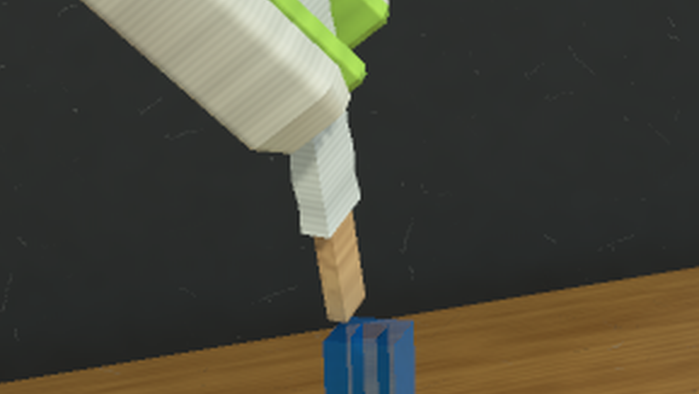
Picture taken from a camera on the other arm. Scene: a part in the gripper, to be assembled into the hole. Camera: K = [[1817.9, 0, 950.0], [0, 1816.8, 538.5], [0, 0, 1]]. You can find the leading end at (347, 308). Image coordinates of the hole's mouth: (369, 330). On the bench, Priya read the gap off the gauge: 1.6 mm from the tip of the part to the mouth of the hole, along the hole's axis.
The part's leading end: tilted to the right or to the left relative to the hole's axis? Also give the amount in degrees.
Right, 6°
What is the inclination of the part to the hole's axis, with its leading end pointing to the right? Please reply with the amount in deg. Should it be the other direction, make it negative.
6
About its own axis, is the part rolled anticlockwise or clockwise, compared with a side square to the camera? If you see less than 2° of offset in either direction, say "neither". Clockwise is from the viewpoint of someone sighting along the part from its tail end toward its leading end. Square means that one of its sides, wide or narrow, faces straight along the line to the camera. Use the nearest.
Clockwise
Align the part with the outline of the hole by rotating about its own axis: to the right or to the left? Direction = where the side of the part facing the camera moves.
Right
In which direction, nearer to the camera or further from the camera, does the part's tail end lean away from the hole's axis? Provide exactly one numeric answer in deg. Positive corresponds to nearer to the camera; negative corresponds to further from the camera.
21
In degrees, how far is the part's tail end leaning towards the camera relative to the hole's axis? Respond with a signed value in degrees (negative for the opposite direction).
21
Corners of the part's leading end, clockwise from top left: (347, 294), (365, 297), (346, 323), (328, 320)
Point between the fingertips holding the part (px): (340, 74)
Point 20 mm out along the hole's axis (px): (361, 66)
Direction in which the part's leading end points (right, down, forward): [-0.09, 0.73, 0.68]
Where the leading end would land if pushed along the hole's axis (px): (347, 329)
